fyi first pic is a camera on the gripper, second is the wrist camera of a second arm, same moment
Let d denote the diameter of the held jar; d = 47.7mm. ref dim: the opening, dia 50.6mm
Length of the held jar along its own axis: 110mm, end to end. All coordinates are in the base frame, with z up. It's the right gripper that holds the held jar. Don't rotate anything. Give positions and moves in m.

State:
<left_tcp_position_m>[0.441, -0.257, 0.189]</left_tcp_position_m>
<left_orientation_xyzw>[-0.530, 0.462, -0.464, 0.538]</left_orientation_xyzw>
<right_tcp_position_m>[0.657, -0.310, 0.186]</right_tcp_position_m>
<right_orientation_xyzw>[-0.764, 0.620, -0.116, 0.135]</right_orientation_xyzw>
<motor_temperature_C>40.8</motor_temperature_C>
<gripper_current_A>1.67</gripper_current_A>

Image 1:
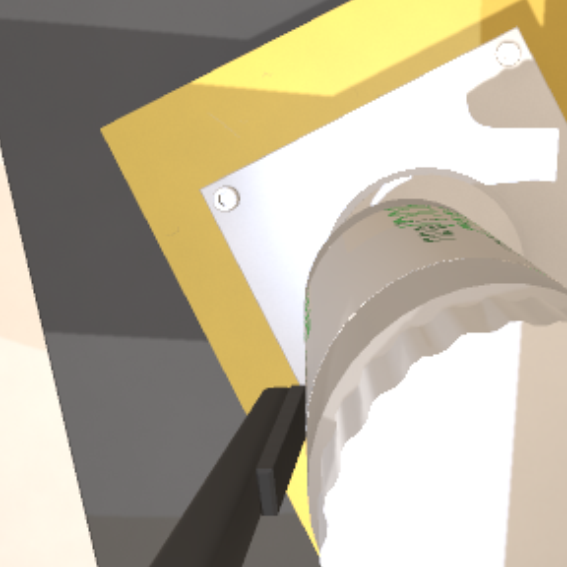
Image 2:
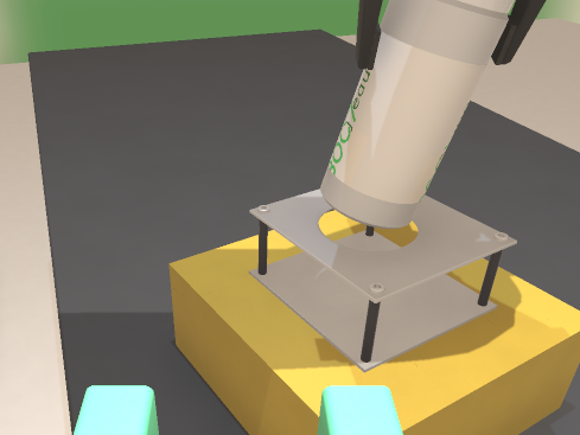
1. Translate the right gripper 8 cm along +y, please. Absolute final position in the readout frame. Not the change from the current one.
[0.657, -0.230, 0.186]
